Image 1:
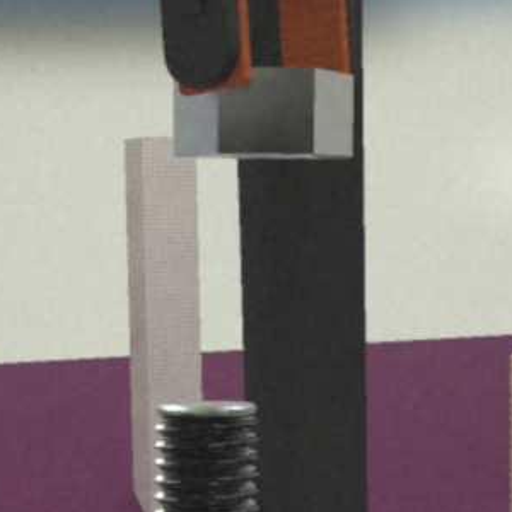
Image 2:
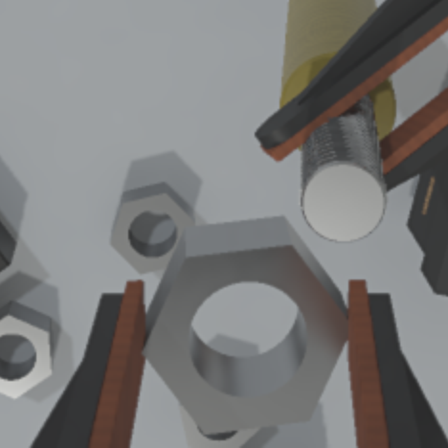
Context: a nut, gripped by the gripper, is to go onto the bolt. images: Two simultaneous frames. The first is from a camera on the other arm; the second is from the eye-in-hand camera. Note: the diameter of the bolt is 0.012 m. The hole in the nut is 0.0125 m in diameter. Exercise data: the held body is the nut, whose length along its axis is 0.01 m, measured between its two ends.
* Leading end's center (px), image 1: [262, 157]
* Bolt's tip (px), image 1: [206, 403]
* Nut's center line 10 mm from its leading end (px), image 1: [263, 76]
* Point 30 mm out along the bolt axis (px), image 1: [206, 142]
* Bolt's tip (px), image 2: [343, 203]
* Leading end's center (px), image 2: [243, 303]
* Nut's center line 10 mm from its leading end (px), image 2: [248, 339]
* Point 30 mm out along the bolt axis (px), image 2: [349, 305]
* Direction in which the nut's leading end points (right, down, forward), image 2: [-0.07, -0.09, 0.99]
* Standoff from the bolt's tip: 29.7 mm
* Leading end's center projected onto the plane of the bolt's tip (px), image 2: [255, 203]
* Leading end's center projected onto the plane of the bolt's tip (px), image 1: [263, 398]
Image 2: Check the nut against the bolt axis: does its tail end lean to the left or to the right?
Right
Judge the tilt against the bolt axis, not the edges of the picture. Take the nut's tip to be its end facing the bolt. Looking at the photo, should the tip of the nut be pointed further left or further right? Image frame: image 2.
It should be pointed further right.
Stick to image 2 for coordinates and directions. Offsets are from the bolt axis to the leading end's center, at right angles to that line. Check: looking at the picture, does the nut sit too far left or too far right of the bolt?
Too far left
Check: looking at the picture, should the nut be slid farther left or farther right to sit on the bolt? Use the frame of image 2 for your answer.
Farther right
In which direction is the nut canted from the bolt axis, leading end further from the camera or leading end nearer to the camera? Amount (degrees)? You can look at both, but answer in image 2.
5° further
